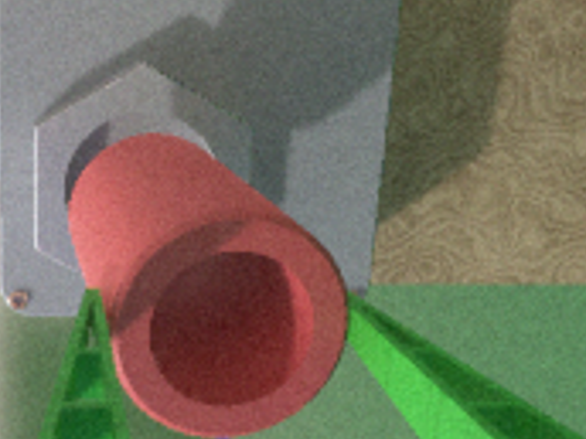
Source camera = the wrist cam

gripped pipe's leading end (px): (150, 215)
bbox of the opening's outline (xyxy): [64, 112, 219, 263]
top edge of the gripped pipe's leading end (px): (153, 133)
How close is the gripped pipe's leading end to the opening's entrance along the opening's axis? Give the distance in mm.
Hard to tell when looking along the axis: roughly 3 to 28 mm. A look from the side would help.
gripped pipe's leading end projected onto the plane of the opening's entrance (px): (141, 194)
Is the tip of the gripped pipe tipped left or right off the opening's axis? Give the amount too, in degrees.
4° left
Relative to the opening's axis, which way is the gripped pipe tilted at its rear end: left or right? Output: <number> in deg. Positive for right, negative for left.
4
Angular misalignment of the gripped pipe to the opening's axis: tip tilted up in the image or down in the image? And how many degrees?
0°
